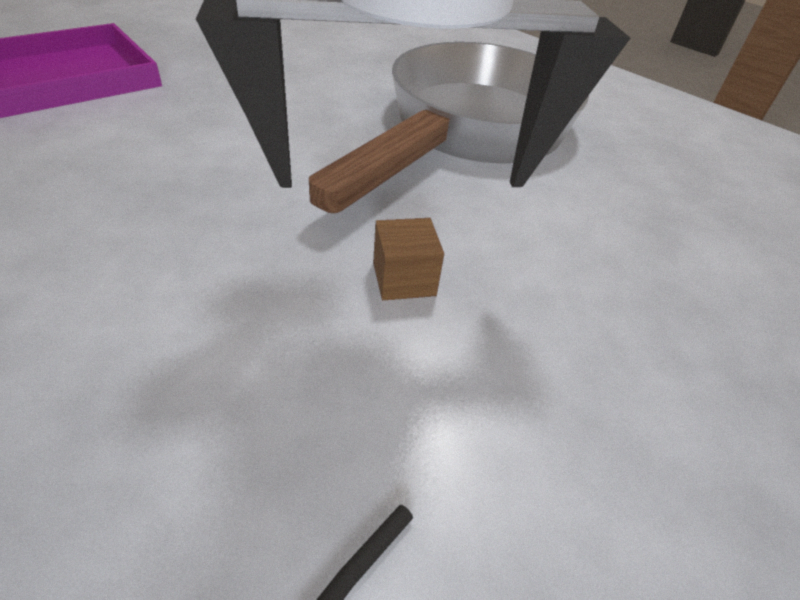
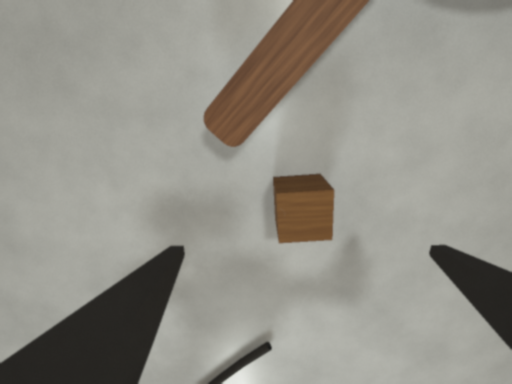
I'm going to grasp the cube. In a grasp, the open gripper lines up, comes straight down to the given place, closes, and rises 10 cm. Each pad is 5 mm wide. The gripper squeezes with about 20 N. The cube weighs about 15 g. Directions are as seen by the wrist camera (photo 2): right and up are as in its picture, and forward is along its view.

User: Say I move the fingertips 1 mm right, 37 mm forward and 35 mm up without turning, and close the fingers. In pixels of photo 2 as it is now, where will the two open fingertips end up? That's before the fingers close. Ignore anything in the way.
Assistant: [205, 171] and [385, 171]

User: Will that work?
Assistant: No.

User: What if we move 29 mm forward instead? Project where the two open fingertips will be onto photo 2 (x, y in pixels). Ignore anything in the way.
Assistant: [200, 237] and [391, 236]

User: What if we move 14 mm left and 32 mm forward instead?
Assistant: [176, 235] and [362, 235]
